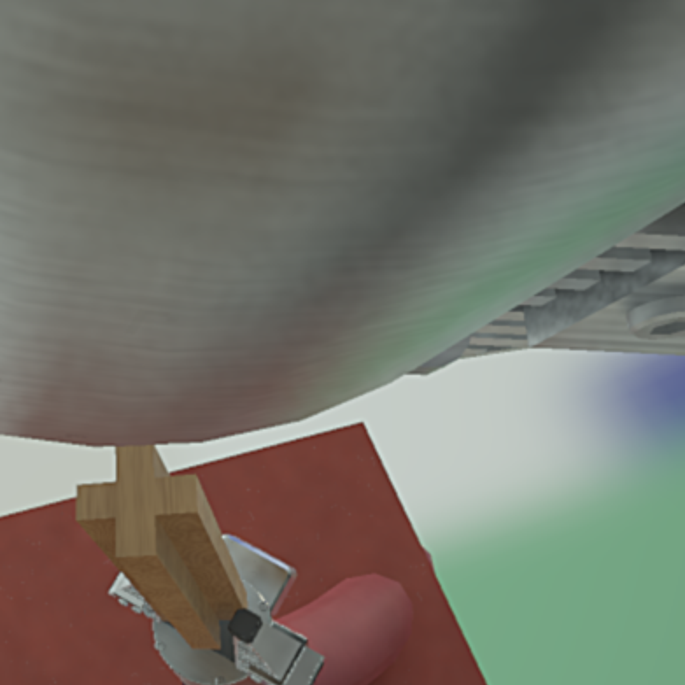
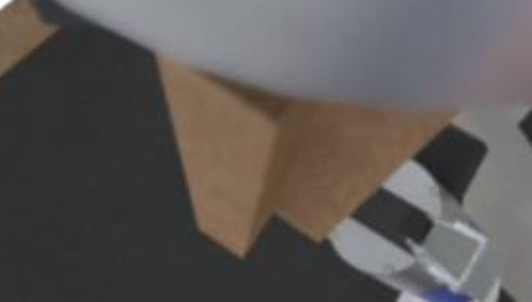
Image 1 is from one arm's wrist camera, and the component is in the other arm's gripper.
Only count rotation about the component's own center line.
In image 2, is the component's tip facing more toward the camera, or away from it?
Away
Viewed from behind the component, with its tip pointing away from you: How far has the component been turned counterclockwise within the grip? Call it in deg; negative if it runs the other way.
-31
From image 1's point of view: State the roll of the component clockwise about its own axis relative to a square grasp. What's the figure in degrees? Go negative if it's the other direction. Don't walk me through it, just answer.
-31
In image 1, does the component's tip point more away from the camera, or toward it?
Toward
